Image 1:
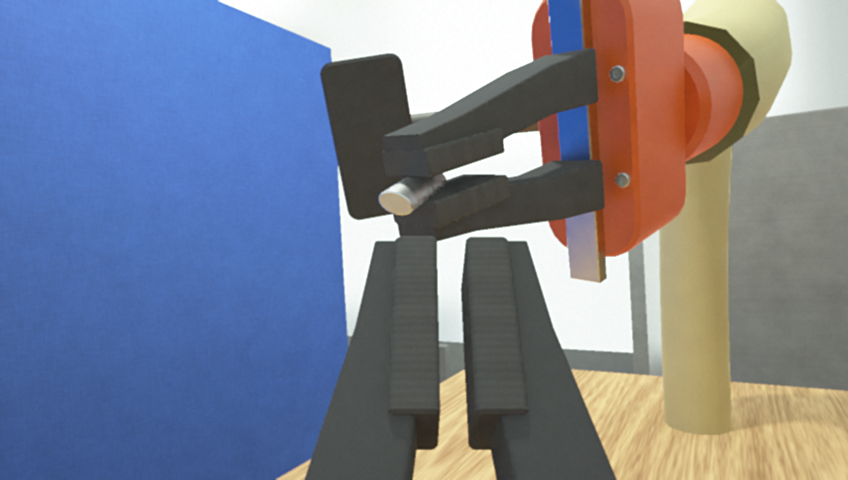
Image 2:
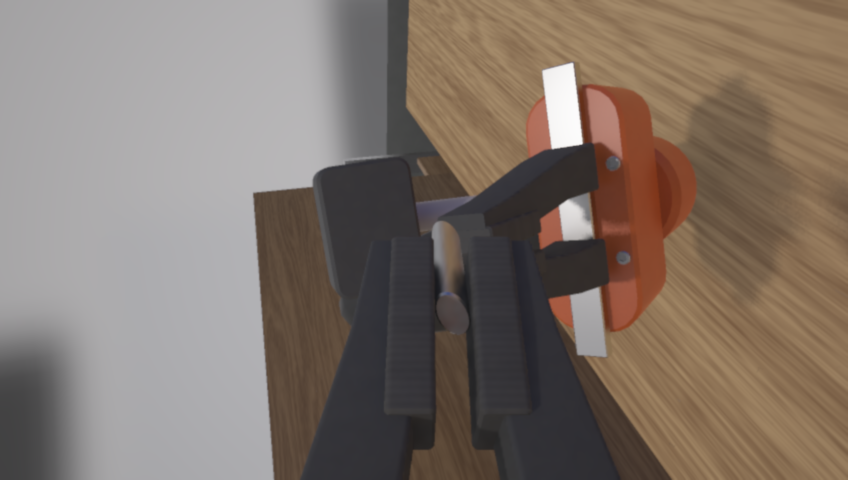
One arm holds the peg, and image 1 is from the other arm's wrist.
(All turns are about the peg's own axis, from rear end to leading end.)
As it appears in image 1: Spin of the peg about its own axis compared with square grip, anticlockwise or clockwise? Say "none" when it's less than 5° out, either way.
Clockwise
